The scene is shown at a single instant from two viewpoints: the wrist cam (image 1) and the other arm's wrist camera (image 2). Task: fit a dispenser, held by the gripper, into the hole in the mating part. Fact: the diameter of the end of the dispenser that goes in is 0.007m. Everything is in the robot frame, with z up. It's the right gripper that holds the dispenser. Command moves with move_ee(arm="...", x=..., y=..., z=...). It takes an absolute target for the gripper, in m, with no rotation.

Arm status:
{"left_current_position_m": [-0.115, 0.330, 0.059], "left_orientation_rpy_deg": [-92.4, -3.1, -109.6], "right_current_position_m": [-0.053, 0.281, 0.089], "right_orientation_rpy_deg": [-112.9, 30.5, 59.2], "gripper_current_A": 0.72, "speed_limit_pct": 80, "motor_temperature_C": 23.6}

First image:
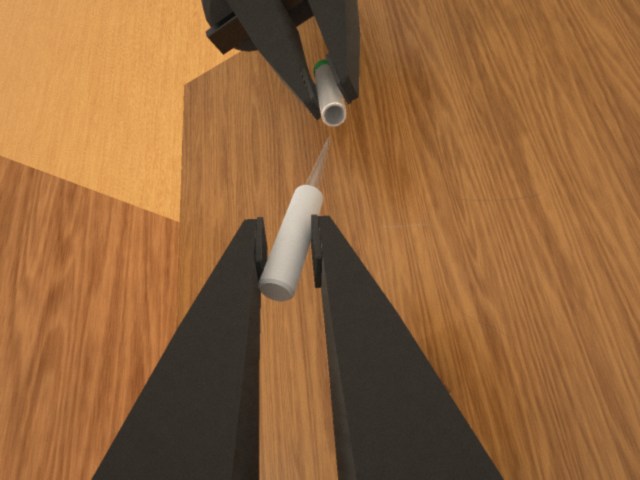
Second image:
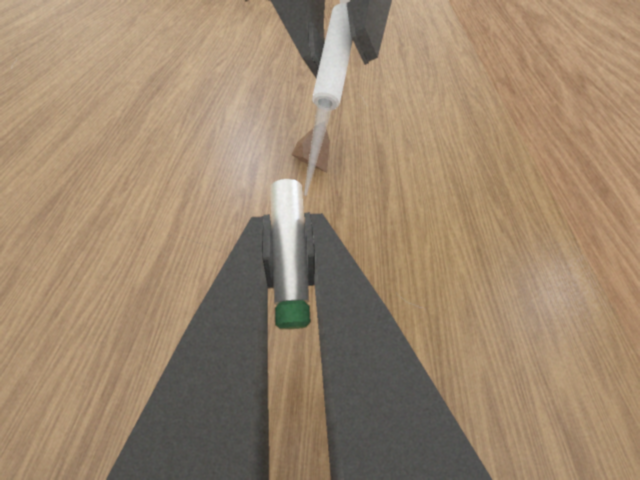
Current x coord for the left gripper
-0.115
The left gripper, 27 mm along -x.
move_ee(arm="left", x=-0.142, y=0.330, z=0.059)
